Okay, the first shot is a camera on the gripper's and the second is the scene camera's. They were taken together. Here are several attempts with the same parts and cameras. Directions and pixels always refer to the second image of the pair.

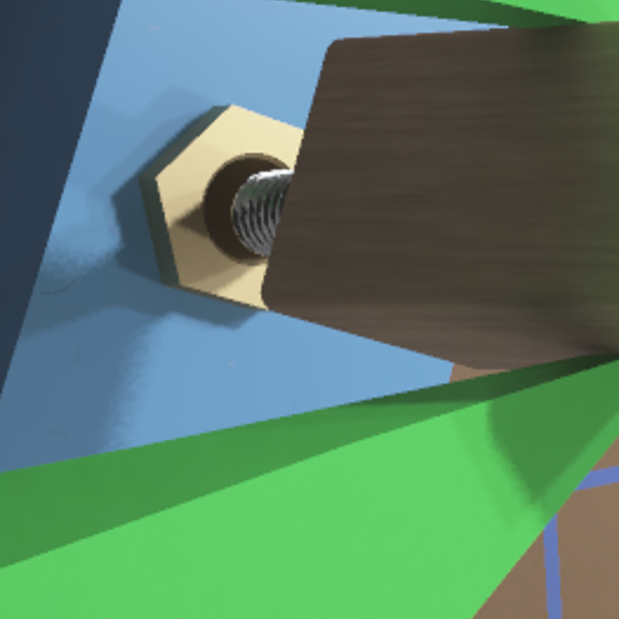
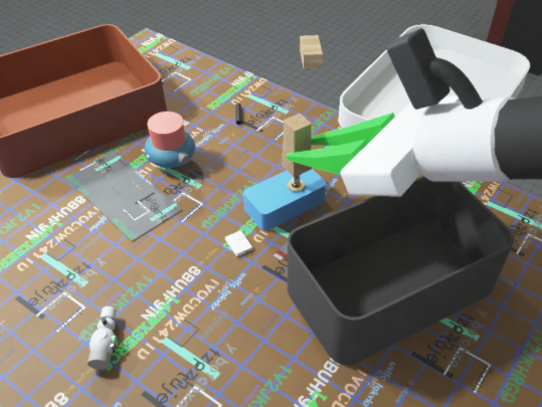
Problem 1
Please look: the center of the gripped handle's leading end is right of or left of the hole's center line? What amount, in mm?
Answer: Right, 0.1 mm
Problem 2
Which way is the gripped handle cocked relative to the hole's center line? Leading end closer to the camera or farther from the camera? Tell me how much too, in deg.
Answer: 0°
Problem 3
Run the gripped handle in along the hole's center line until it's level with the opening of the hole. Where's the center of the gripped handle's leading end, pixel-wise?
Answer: (296, 184)

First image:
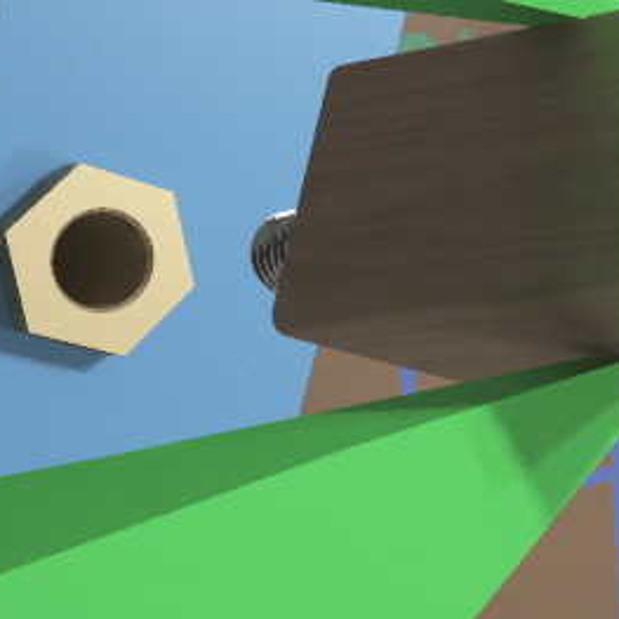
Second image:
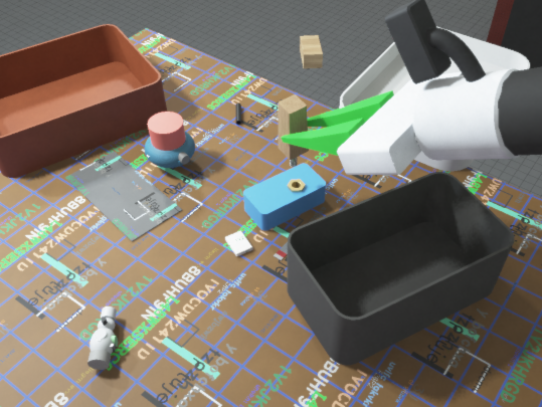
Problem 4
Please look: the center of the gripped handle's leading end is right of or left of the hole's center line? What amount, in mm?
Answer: Left, 3.3 mm
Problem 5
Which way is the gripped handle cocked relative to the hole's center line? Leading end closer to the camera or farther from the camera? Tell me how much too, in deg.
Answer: Farther, 5°
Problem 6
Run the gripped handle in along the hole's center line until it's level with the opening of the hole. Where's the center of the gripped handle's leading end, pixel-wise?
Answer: (293, 183)

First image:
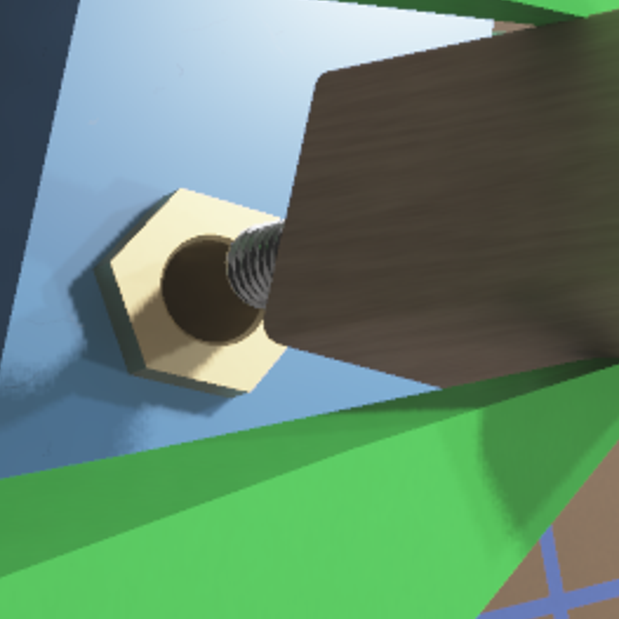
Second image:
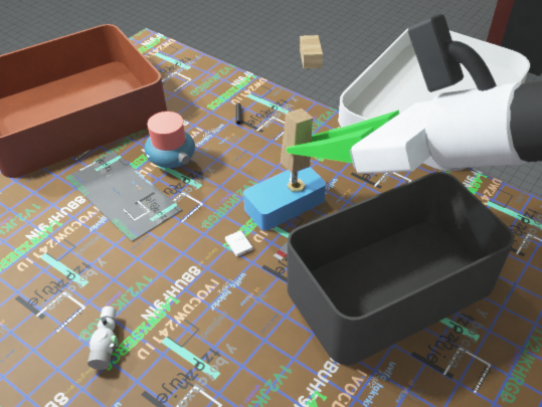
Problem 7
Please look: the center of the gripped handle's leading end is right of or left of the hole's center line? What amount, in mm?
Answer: Left, 2.8 mm
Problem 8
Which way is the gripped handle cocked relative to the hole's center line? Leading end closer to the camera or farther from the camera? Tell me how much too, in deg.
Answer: Closer, 6°
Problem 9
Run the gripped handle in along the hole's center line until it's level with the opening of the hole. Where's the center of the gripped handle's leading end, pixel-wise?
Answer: (293, 184)

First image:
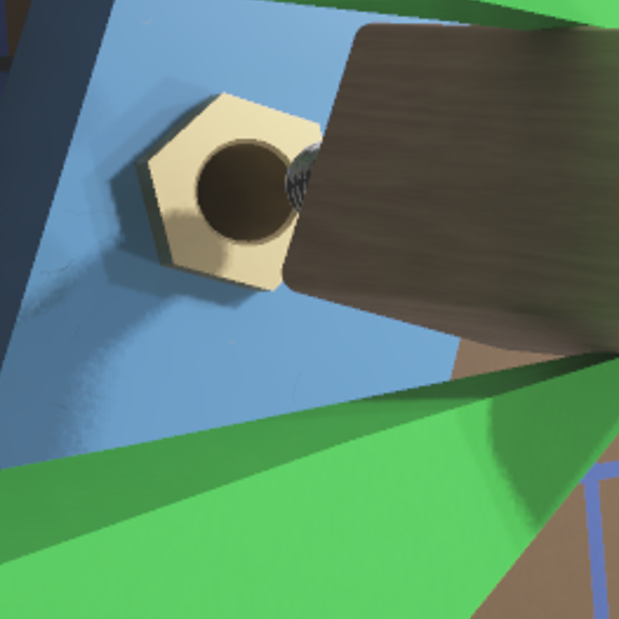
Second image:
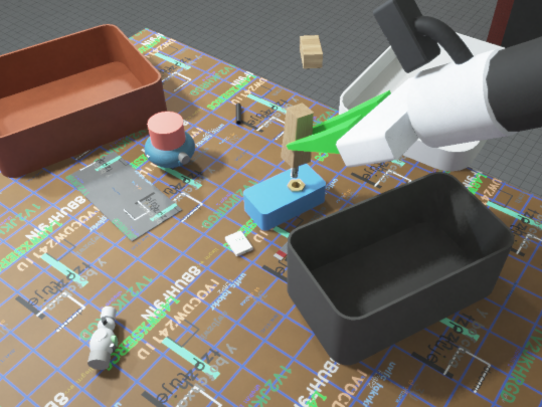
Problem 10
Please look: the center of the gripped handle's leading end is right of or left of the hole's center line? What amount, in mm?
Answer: Left, 2.2 mm
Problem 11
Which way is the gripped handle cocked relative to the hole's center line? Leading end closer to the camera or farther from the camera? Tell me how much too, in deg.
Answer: Closer, 4°
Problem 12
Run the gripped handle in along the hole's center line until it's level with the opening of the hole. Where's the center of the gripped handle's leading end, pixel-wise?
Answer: (294, 183)

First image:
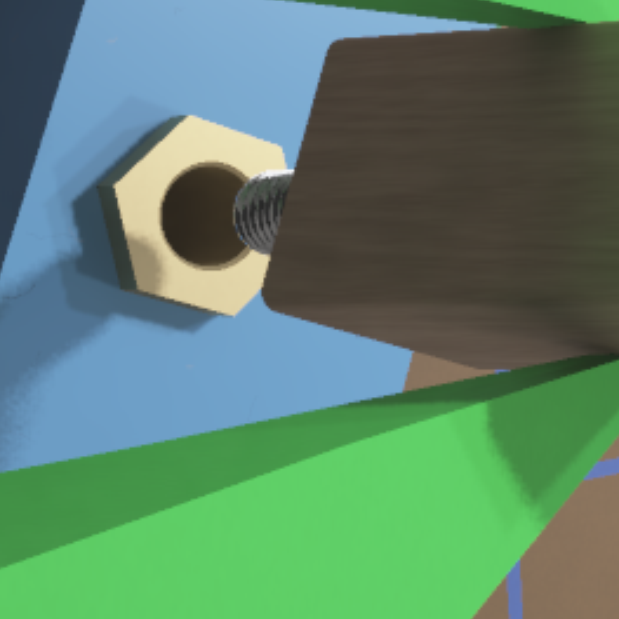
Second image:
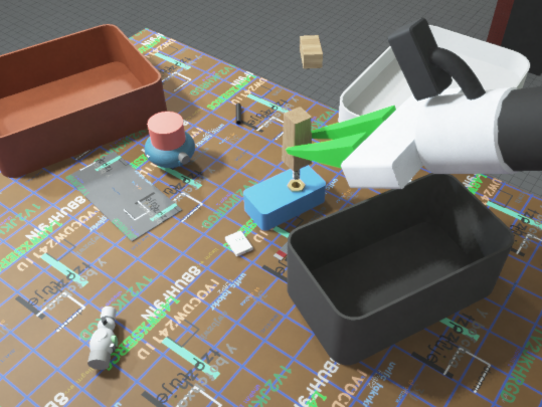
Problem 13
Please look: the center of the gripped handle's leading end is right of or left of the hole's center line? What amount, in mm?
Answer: 0.0 mm
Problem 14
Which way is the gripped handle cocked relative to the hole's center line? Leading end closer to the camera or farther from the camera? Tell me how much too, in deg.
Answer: 0°
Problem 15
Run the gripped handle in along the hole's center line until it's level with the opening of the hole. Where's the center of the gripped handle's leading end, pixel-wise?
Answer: (296, 184)
